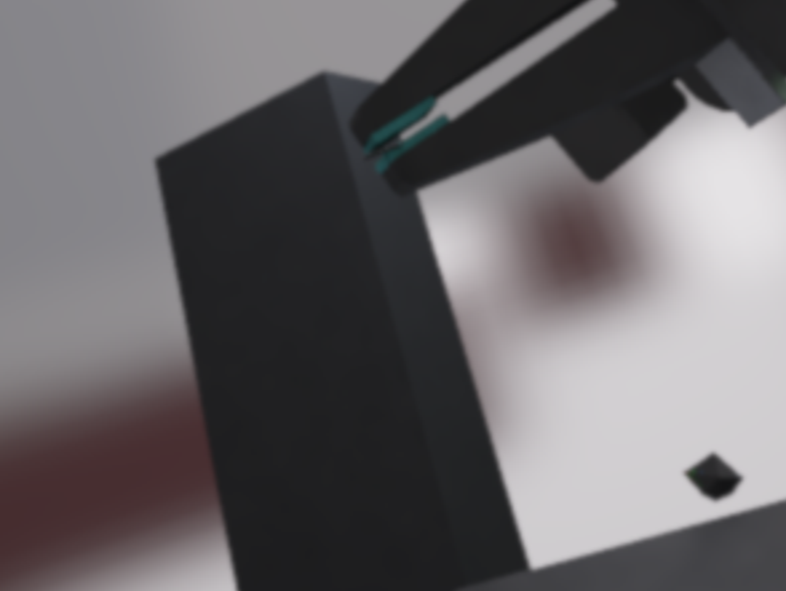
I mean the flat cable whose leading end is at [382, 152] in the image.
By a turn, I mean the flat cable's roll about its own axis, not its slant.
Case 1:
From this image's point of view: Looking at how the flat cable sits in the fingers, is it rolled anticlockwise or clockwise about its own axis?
clockwise

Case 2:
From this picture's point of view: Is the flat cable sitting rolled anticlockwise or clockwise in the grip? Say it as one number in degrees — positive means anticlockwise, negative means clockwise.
-19

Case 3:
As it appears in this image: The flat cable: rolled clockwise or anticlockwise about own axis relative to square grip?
clockwise

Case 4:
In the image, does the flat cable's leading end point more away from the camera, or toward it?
toward

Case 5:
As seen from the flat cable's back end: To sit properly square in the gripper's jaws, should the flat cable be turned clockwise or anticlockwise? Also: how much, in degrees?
19° clockwise
